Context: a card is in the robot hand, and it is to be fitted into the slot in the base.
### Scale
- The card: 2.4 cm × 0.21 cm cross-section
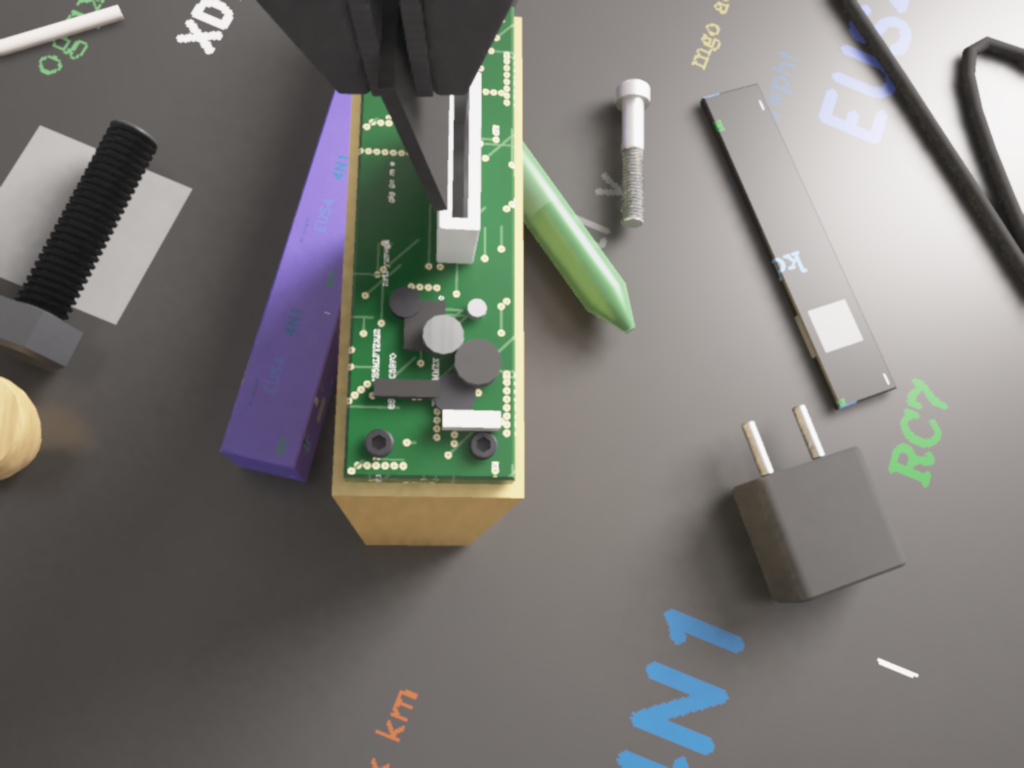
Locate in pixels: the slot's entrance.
(461, 147)
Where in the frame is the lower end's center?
(442, 142)
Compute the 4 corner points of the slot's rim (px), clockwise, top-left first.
(453, 80), (470, 81), (468, 218), (451, 217)
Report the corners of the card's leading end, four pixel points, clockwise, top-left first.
(438, 77), (450, 76), (447, 211), (434, 211)
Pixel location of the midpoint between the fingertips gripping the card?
(404, 61)
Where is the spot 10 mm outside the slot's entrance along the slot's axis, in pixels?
(465, 113)
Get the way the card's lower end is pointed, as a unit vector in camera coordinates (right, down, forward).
[0.13, 0.25, 0.96]
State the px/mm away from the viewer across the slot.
5.6
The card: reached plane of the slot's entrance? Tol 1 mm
Yes
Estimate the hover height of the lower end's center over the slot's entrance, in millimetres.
0.5 mm
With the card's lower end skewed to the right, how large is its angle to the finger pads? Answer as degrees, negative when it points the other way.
8
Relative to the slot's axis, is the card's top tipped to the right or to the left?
Left
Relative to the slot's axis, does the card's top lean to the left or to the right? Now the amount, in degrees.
Left, 14°
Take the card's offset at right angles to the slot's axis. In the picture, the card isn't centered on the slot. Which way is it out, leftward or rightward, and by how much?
Leftward, 3.0 mm
